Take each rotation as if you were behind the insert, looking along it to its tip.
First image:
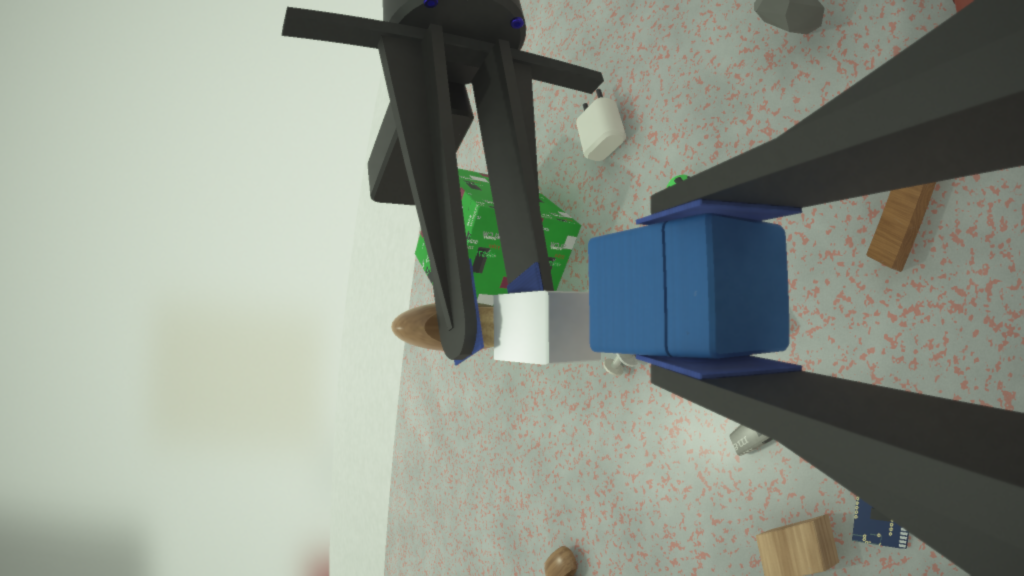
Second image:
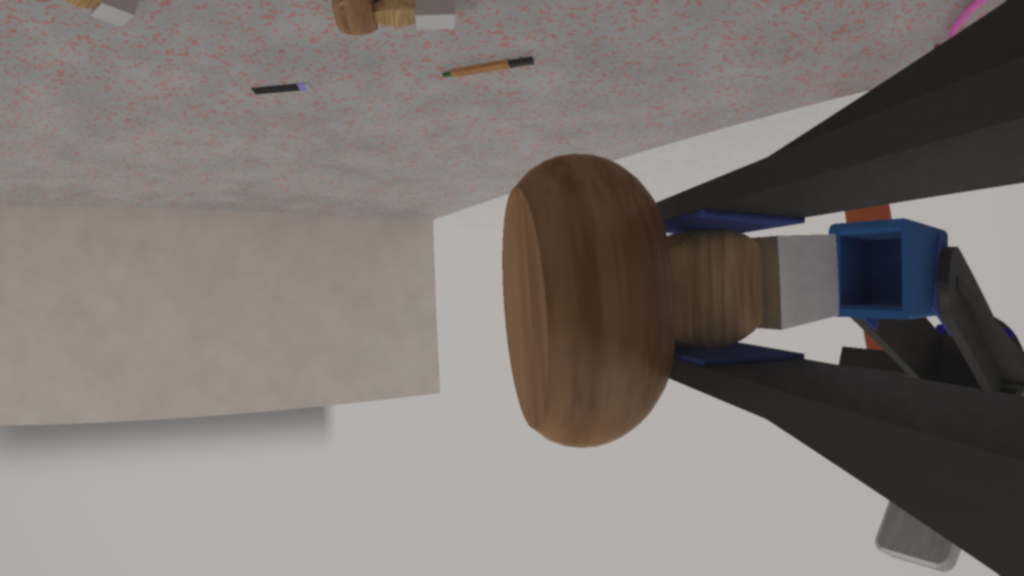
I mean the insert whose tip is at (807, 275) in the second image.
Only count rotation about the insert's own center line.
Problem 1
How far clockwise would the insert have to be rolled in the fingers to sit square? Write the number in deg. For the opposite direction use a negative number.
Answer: 0
